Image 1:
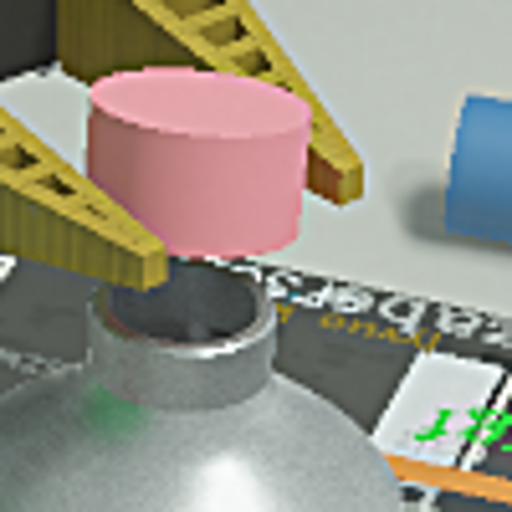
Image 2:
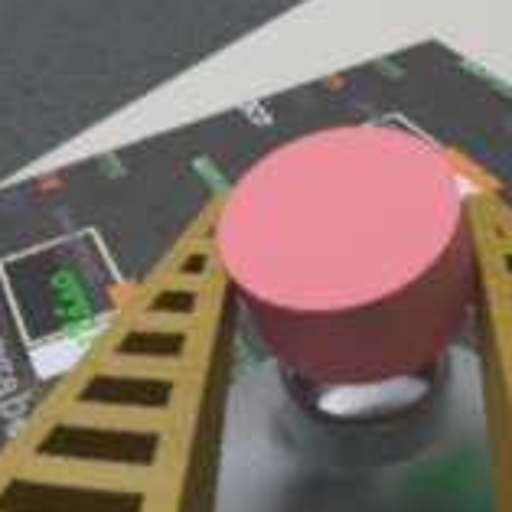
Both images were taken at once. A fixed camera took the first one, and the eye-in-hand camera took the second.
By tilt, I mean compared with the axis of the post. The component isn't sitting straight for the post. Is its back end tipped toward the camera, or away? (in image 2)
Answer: Toward
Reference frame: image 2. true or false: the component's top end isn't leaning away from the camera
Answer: true
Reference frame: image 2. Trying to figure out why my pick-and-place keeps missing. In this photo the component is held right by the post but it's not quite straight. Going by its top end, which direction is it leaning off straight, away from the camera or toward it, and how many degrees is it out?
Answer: Toward the camera, 7°
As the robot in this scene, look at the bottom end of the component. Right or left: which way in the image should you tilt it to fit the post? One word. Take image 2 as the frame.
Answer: left
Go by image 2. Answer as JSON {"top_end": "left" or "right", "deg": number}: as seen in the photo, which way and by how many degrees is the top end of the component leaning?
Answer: {"top_end": "left", "deg": 9}
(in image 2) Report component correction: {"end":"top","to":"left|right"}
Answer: {"end":"top","to":"right"}
